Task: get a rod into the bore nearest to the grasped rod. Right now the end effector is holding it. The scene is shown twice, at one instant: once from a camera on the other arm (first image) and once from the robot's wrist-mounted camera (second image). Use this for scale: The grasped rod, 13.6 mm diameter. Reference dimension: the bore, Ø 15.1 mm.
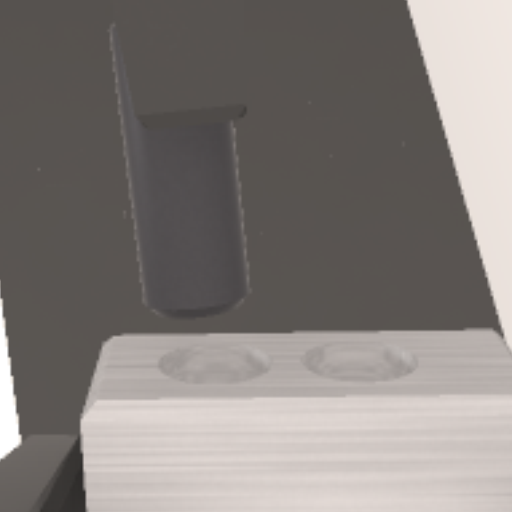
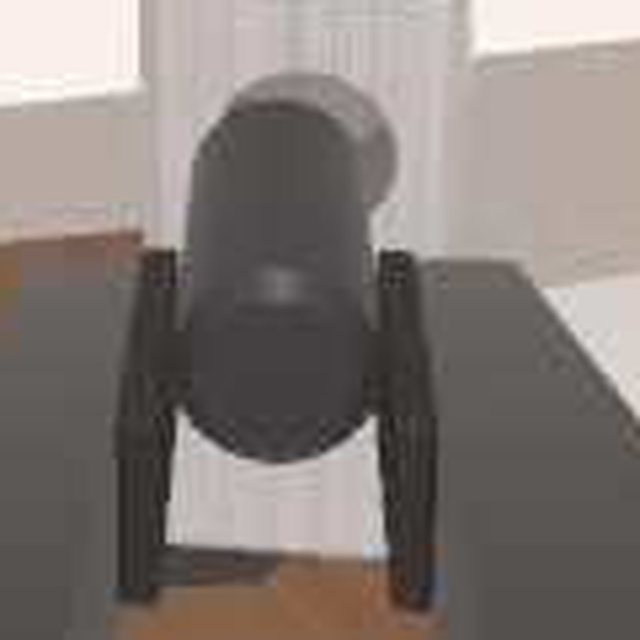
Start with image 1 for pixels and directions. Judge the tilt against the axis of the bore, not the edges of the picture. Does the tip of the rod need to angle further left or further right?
Further left

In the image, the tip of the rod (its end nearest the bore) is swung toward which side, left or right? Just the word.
right

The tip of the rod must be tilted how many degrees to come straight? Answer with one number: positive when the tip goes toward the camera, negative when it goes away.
-6°

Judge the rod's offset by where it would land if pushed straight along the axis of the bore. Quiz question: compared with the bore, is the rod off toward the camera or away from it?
Toward it

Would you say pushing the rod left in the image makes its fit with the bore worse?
Yes

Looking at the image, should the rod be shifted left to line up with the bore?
No
